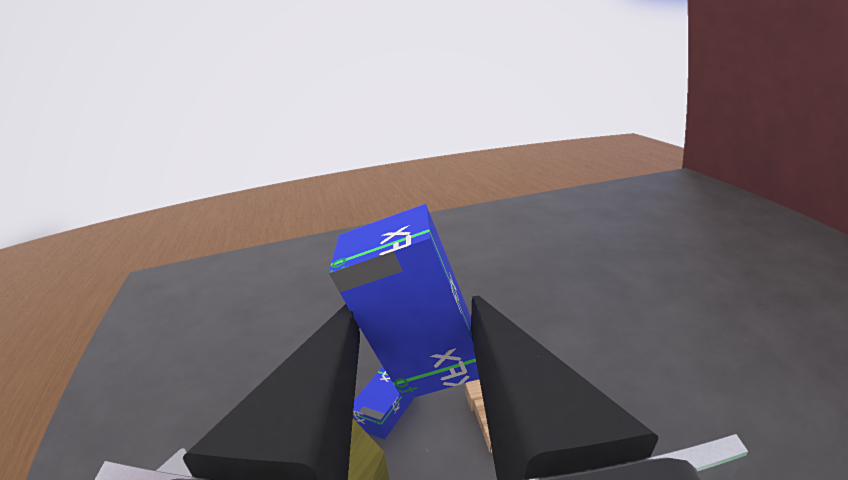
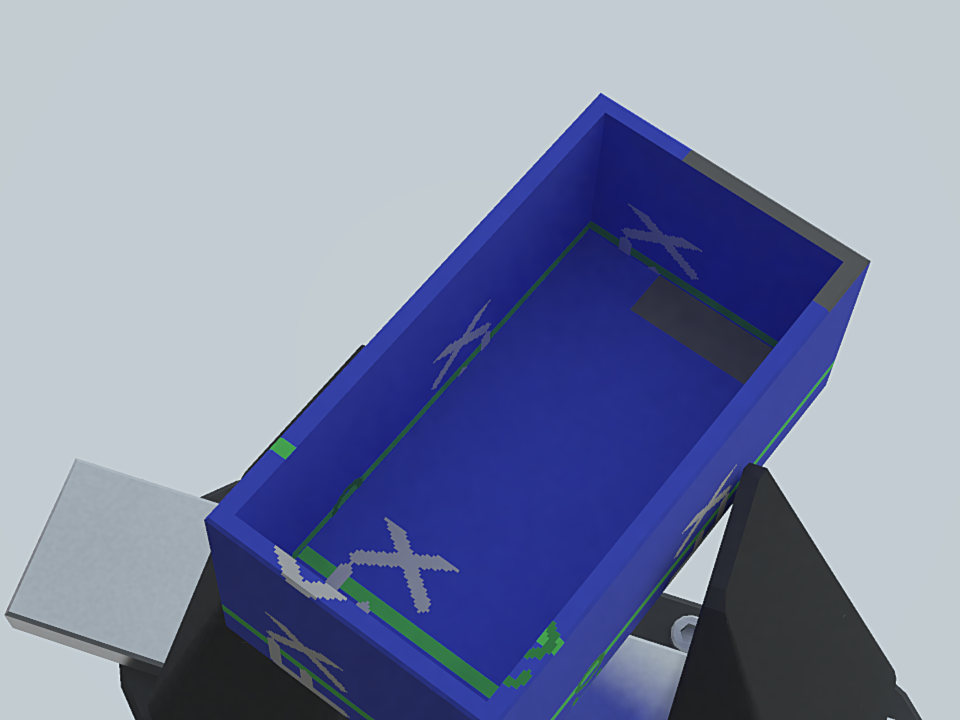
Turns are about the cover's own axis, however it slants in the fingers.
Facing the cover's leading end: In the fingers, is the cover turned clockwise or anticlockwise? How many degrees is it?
19° clockwise
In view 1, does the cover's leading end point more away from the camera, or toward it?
Away
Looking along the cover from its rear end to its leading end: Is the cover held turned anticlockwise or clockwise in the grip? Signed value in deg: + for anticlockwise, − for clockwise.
+19
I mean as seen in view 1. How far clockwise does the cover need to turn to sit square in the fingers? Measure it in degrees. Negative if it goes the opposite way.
+19
